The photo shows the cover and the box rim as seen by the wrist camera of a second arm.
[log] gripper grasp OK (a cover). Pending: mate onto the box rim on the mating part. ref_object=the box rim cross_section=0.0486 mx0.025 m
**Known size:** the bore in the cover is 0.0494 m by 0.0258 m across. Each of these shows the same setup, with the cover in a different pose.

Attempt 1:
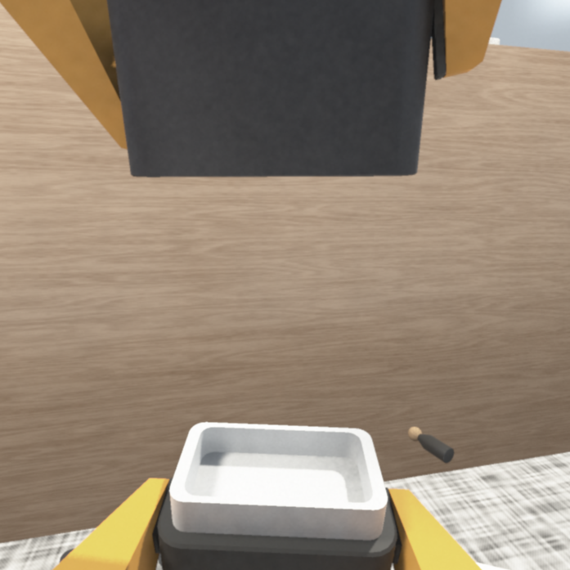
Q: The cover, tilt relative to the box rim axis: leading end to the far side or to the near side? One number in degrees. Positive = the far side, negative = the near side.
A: 0

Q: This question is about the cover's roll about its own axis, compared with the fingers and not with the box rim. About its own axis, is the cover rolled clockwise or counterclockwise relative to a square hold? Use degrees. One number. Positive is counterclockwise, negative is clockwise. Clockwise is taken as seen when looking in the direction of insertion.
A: 11

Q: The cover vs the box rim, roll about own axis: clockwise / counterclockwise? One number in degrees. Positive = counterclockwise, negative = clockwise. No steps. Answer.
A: -4

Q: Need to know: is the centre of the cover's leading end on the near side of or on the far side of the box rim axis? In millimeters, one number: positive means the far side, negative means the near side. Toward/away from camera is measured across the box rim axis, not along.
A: 8.9

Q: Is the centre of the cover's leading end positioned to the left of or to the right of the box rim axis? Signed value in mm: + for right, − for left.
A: -2.8
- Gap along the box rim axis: 67.8 mm

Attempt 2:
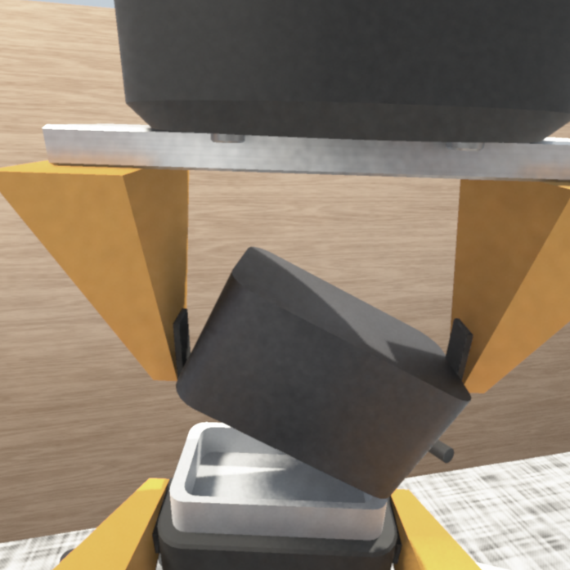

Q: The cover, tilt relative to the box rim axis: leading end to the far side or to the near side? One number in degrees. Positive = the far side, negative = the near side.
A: 0

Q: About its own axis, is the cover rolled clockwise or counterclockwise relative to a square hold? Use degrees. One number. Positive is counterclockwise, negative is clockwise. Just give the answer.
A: -4

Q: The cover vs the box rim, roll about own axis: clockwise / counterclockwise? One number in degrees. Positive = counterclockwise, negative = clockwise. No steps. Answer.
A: -4

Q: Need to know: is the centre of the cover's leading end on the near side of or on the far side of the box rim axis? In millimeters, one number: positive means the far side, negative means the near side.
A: 2.4

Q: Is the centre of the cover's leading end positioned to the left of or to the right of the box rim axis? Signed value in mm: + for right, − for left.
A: 1.9
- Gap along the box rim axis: 13.5 mm

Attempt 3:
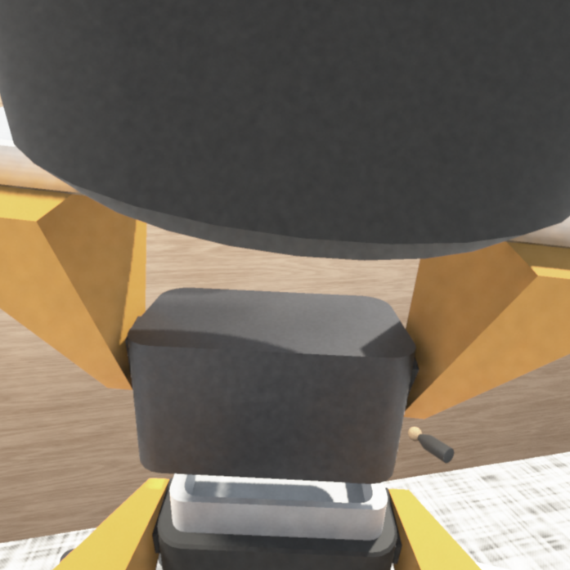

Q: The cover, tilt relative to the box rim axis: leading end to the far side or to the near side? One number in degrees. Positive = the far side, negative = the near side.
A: -1

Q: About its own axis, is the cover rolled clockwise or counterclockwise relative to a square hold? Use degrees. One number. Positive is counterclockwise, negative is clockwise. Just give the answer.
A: -1

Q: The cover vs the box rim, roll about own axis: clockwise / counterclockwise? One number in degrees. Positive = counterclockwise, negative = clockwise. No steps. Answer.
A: 0

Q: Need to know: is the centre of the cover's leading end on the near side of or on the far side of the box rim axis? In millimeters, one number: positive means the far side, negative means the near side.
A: -1.9

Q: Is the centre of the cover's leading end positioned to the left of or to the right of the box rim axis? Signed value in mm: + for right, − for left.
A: -2.7
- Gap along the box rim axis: 11.3 mm

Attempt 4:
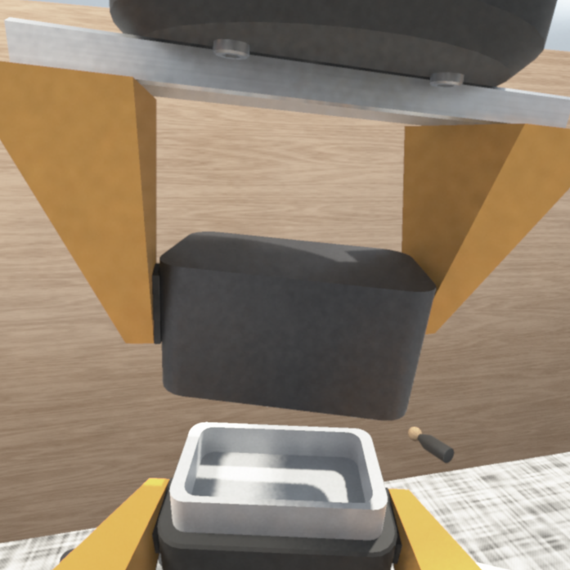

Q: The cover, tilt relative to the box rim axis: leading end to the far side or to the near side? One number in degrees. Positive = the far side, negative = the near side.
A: 0

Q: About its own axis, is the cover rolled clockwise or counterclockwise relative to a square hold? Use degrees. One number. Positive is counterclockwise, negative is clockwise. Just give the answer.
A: -17

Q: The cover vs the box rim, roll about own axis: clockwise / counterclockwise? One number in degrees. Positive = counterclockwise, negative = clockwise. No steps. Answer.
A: -3

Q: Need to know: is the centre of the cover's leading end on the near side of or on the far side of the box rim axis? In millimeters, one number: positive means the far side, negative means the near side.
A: 5.5

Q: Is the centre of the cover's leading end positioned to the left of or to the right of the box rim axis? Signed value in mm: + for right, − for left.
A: 0.8
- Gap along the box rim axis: 22.4 mm

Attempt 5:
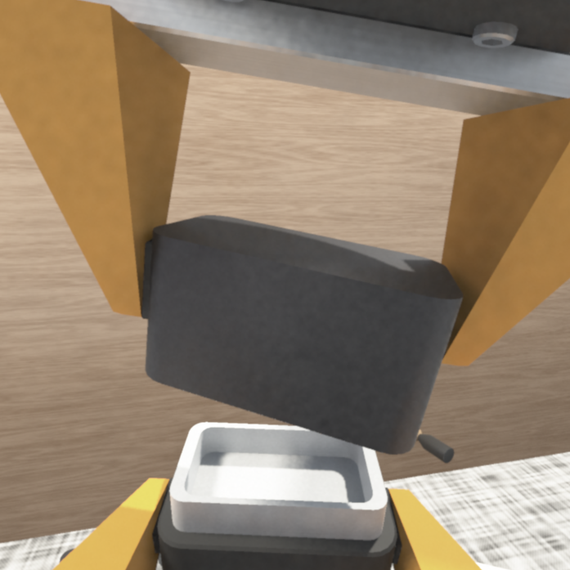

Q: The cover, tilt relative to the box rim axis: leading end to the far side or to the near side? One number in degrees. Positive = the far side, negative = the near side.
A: -2

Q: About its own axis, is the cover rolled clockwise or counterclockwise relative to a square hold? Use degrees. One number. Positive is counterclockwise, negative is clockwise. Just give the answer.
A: -14

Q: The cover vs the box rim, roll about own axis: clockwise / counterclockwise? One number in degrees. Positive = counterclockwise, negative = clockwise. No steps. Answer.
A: -14

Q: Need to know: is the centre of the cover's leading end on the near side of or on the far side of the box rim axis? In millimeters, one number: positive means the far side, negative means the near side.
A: -4.0

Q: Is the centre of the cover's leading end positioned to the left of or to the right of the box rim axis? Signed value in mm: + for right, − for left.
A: 0.4
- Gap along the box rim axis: 26.9 mm

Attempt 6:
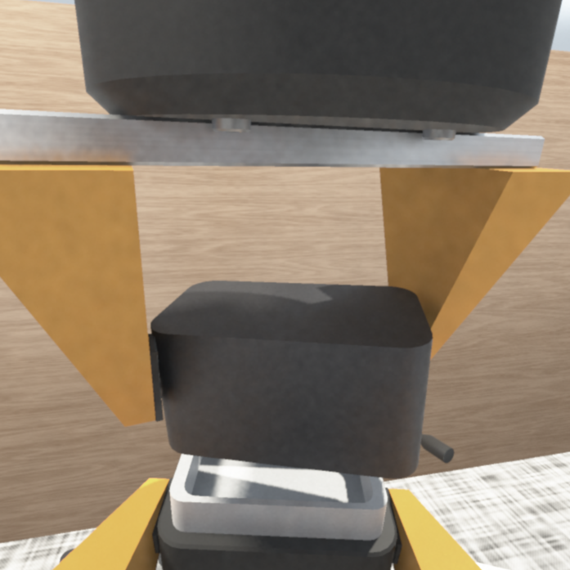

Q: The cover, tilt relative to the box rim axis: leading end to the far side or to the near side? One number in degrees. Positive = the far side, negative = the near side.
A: 0

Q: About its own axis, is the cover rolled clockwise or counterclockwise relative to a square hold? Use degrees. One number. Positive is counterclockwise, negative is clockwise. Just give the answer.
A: -32

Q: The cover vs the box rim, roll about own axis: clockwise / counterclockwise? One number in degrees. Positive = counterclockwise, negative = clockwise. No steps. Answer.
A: -9

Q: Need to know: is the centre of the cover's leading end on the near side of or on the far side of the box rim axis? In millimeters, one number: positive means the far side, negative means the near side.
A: -0.2

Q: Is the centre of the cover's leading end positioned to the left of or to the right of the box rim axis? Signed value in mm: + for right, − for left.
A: 3.0
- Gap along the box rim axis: 13.0 mm

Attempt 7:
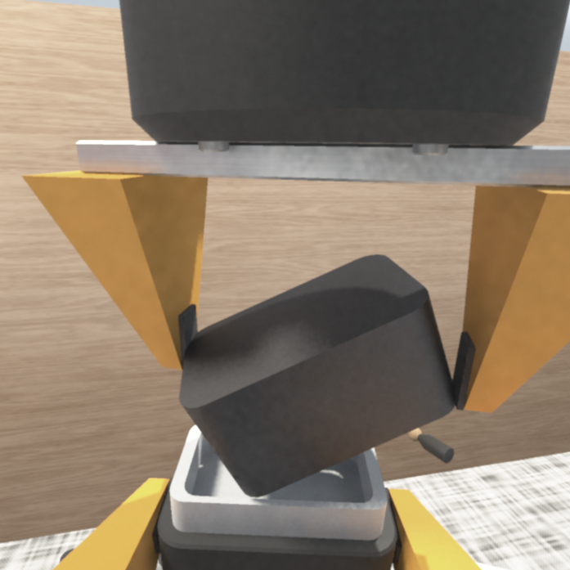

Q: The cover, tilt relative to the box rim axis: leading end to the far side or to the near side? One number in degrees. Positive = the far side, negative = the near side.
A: 10

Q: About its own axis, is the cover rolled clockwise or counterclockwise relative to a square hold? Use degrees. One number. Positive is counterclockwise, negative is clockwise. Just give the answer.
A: 23

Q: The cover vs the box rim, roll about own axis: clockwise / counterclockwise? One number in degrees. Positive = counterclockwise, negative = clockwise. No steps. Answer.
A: 10

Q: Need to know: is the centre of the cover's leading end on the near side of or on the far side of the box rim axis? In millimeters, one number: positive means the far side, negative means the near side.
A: 6.3

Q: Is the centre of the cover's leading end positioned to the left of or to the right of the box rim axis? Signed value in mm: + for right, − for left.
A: 12.8
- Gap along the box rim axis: 11.6 mm

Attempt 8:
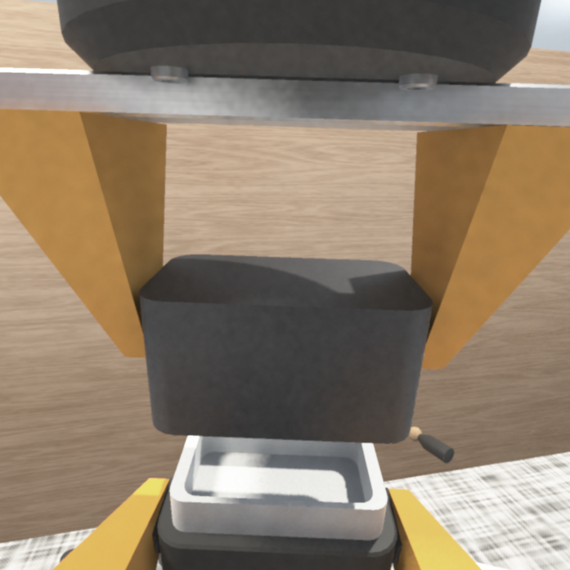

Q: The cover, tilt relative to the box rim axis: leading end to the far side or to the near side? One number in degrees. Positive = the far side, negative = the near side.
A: 0

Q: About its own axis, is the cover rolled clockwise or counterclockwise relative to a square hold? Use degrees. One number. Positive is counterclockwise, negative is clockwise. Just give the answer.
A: 0

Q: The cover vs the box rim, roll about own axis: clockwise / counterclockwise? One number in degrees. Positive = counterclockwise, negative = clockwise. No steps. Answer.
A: 0

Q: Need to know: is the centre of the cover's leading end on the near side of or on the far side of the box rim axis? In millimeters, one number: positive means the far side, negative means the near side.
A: 0.0

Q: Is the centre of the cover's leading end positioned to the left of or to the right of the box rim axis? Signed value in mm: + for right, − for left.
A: 0.0
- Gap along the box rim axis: 19.4 mm
